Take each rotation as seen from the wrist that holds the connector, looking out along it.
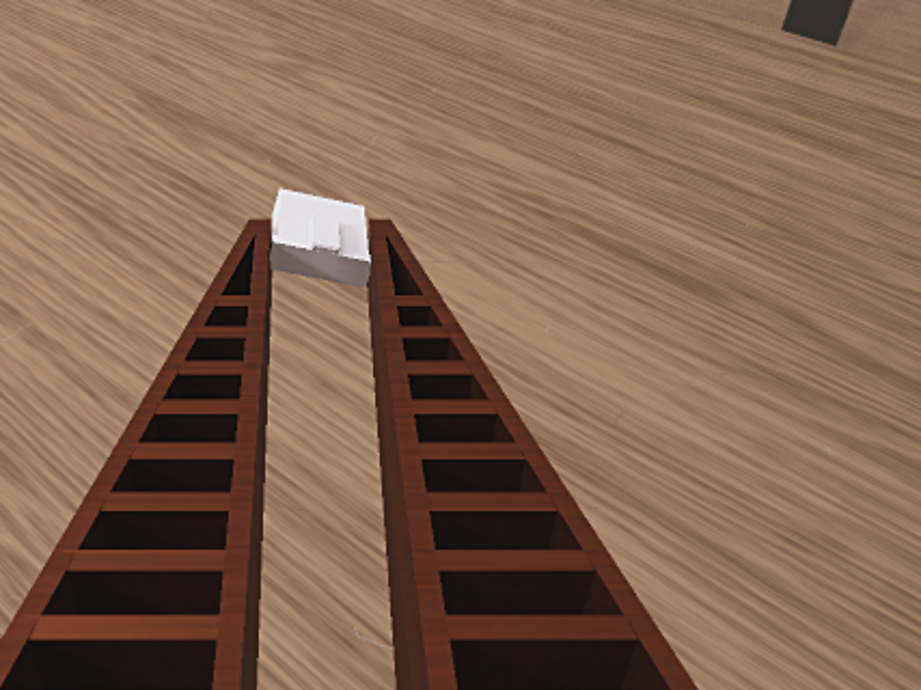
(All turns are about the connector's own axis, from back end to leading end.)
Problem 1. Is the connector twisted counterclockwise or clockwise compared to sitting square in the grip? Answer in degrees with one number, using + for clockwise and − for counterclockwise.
14
